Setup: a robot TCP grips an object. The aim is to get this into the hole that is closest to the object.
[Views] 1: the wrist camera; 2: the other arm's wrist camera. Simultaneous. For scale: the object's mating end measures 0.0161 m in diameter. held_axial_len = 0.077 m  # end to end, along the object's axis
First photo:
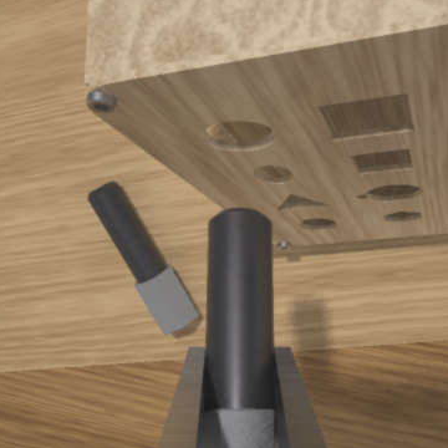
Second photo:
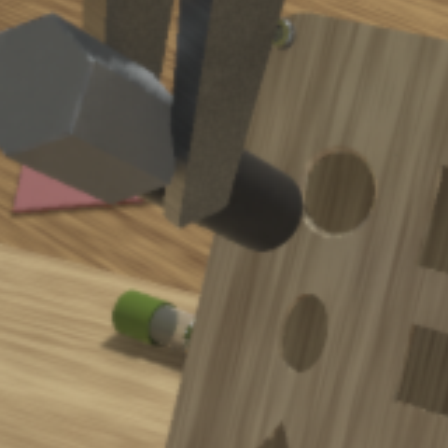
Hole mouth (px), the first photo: (239, 137)
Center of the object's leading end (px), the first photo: (240, 217)
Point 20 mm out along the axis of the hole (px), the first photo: (239, 215)
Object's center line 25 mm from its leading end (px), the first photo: (240, 313)
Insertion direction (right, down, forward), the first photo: [-0.01, -0.98, 0.18]
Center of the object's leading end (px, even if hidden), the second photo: (269, 212)
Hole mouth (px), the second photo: (336, 192)
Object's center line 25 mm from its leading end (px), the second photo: (204, 177)
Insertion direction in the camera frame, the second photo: [0.40, 0.00, 0.92]
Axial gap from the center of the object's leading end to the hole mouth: 18.4 mm
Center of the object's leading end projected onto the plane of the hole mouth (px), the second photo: (318, 223)
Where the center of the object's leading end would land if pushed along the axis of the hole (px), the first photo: (240, 148)
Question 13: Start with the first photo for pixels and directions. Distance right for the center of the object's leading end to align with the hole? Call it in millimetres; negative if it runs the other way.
-0.2
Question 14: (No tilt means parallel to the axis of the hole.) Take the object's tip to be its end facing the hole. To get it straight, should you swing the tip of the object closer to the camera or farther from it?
closer
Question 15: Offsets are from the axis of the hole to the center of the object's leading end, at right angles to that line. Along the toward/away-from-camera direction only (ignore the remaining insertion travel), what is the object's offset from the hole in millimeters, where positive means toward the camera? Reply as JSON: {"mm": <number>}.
{"mm": -7.3}
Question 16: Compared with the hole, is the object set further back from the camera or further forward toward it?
Further back
